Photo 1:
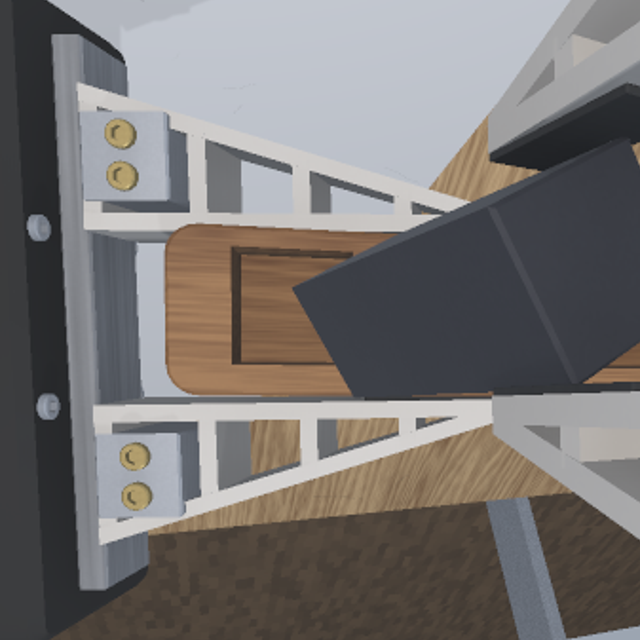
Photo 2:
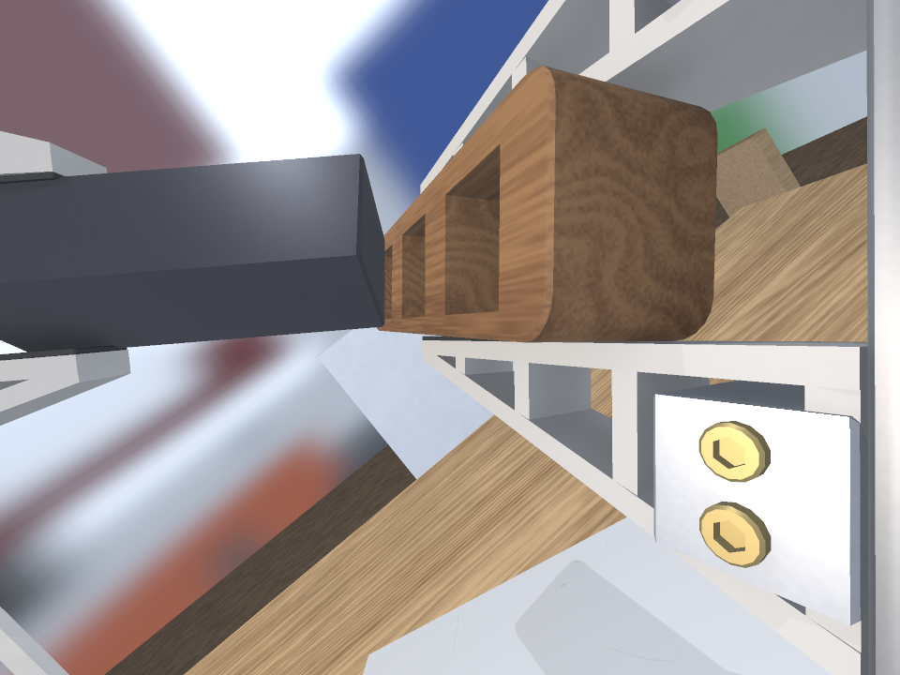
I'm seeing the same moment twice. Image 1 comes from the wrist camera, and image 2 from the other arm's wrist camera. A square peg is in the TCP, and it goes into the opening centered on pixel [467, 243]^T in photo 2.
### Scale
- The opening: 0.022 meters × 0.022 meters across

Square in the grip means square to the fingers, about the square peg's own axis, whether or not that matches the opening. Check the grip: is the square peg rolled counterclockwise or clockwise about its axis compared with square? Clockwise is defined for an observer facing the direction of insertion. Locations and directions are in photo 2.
Counterclockwise
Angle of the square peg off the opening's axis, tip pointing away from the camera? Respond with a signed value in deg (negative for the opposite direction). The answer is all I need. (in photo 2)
-18
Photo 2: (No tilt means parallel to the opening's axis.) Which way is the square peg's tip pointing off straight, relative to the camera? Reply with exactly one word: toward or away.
toward
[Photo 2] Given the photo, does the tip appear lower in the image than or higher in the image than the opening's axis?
Lower
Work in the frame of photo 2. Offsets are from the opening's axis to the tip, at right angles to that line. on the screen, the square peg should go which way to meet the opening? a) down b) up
b
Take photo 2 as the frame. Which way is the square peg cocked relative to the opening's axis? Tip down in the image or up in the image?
Up
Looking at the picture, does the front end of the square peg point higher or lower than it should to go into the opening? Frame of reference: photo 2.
higher
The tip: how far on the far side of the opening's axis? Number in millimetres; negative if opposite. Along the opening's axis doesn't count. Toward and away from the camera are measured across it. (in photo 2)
14.2
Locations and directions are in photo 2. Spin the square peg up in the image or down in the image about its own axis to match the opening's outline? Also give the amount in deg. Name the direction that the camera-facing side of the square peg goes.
30° down
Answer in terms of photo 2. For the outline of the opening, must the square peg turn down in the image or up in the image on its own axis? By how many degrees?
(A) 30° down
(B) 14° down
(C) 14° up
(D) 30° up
A
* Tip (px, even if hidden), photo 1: [373, 315]
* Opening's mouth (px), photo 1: [293, 307]
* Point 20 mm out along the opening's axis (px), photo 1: [288, 303]
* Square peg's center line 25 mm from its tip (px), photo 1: [434, 300]
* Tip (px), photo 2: [375, 245]
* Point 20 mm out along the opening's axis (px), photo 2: [336, 233]
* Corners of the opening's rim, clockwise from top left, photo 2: [445, 194], [500, 143], [498, 311], [444, 315]
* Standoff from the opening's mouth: 12.3 mm
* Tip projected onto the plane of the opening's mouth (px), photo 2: [439, 250]
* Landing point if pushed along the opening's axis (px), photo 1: [369, 316]
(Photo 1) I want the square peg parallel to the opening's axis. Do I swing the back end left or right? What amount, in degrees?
19° left
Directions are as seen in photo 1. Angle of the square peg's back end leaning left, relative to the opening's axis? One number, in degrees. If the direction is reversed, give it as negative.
-19
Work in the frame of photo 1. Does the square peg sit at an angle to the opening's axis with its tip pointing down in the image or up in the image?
Down
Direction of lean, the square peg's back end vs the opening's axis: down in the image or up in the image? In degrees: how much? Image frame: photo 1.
5° up
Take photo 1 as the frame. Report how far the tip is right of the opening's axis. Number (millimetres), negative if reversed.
14.1
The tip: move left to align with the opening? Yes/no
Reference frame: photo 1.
Yes
